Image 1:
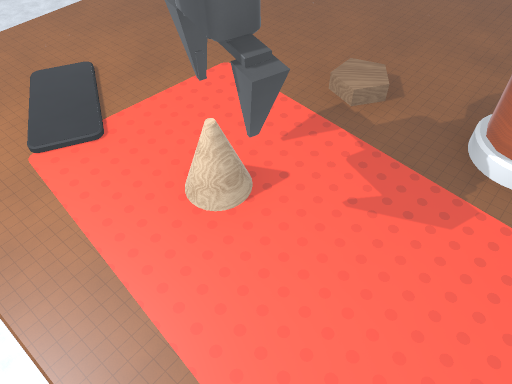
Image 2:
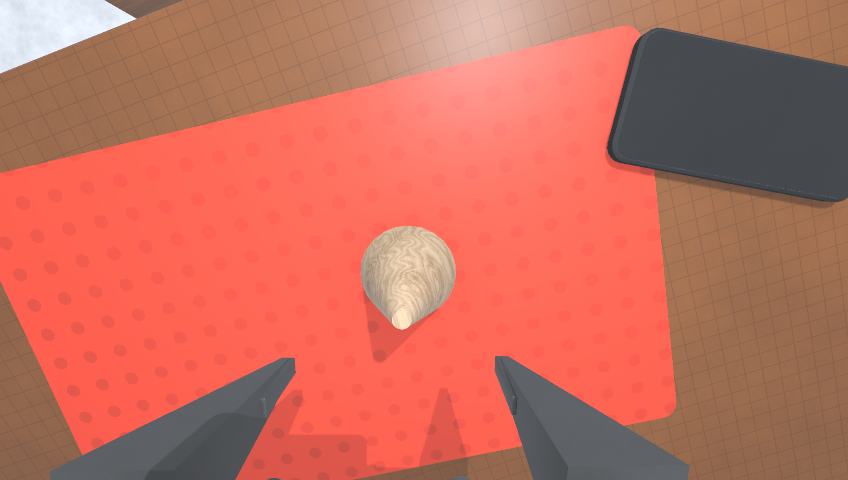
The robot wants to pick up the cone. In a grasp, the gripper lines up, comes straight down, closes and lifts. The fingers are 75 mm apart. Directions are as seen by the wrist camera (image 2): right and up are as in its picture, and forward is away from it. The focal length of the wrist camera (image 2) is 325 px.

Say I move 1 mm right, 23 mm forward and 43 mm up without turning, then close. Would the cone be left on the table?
Yes

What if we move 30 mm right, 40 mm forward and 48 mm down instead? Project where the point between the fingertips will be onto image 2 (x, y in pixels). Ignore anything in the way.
[463, 430]

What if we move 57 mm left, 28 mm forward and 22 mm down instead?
[276, 388]
